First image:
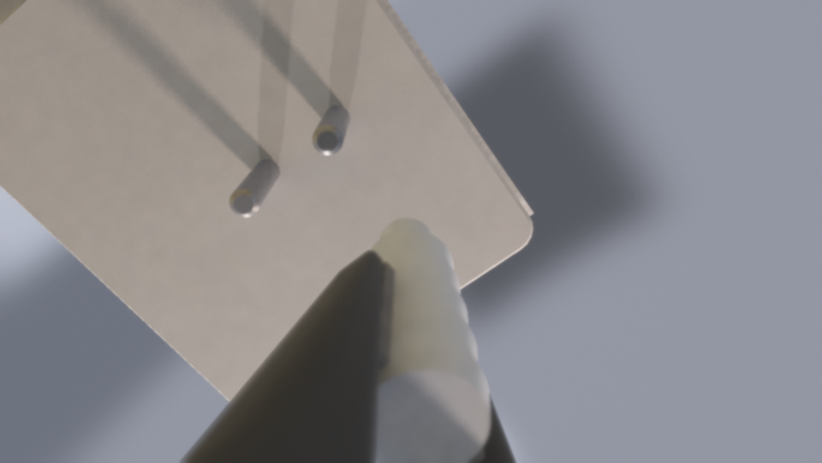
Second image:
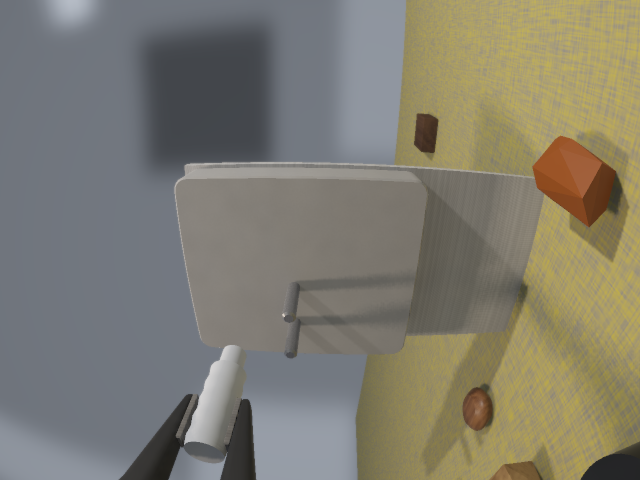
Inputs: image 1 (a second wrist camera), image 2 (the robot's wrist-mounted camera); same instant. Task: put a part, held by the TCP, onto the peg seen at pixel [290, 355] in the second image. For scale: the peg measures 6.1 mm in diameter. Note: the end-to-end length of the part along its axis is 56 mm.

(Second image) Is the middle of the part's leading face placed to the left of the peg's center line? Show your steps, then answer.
Leading end at [234, 353], peg at [290, 355]
Gap along the axis ≈ 1.3 mm
Pushed straight on, it lands at [235, 351]
Its miss has a component of 54.3 px left
Scale that way ≈ 2.13 px/mm
Offset = 54.3 / 2.13 = 25.5 mm
Answer: Yes
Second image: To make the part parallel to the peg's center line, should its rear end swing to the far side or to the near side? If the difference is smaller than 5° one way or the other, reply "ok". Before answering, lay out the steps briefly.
Leading end at [234, 353]
50 mm back along its center line: [207, 440]
If it were straight, that would be at [207, 440]
The difference has a component of 0.0 px to the near side
At about 1.26 px/mm, that's 0.0 / 1.26 = 0.0 mm
Its rear end leans asin(0.0 / 50) = 0° that way
Answer: ok
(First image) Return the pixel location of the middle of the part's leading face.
[406, 243]
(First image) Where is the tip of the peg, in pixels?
[327, 141]
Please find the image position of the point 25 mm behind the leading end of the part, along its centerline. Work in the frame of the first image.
[412, 300]
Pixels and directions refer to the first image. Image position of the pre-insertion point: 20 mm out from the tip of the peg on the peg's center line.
[315, 167]
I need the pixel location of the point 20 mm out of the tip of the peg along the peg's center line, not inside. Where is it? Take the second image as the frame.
[286, 386]
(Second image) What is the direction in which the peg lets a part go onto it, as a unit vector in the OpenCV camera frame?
[0.02, -0.41, 0.91]
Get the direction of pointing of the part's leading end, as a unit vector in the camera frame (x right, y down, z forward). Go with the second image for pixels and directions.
[0.02, -0.41, 0.91]
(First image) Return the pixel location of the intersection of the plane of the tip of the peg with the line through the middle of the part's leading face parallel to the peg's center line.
[406, 240]
